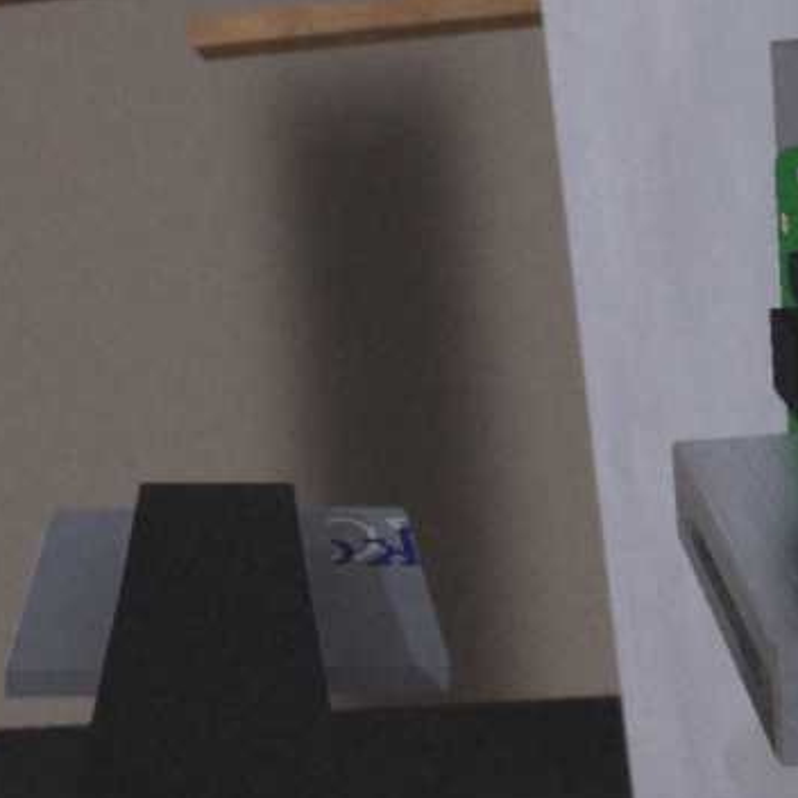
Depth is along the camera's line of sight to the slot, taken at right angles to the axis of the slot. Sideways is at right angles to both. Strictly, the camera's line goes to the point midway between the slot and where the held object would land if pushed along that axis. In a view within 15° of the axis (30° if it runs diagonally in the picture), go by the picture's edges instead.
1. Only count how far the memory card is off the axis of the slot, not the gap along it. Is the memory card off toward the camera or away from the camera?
away from the camera
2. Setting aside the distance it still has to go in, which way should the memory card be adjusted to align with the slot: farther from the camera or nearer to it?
Nearer
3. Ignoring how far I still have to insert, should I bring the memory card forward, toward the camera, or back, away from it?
I should bring it forward.
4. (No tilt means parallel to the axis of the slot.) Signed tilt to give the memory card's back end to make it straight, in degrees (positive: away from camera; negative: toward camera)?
+11°
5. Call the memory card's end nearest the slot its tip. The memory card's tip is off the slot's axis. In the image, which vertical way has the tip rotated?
Down
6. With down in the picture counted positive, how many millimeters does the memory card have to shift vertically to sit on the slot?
1 mm
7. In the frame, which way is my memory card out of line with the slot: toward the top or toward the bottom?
top
